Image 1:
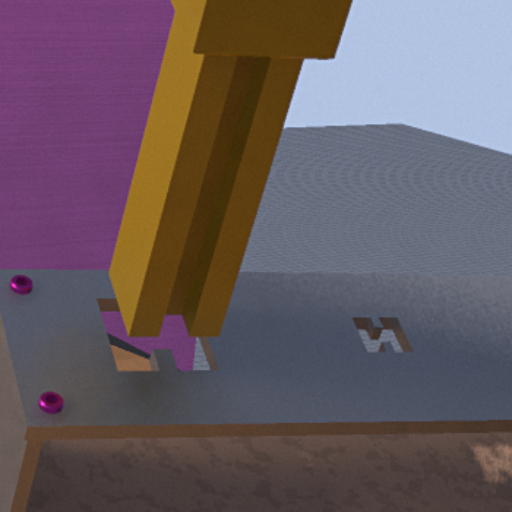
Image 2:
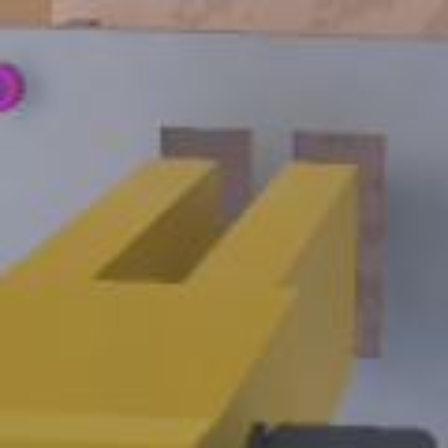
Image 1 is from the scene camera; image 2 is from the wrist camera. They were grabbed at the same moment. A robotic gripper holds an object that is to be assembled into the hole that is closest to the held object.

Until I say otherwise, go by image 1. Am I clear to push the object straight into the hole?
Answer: Yes. It's lined up and straight, so slide it straight in.
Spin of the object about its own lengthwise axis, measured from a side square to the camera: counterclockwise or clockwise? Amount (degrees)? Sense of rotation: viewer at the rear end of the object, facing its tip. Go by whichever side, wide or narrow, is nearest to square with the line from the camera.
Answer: counterclockwise, 24°
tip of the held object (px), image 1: [161, 309]
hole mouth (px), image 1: [156, 333]
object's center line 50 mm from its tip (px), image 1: [218, 105]
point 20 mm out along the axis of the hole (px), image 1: [178, 258]
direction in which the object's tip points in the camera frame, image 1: [-0.20, 0.81, 0.55]
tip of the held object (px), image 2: [253, 261]
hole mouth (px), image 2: [271, 242]
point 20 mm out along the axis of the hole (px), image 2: [238, 287]
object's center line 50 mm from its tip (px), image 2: [143, 408]
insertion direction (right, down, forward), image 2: [0.08, -0.07, 0.99]
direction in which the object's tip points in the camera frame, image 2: [0.09, -0.07, 0.99]
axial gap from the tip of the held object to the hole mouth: 7.1 mm
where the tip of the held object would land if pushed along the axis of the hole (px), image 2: [264, 246]
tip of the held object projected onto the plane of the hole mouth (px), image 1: [154, 335]
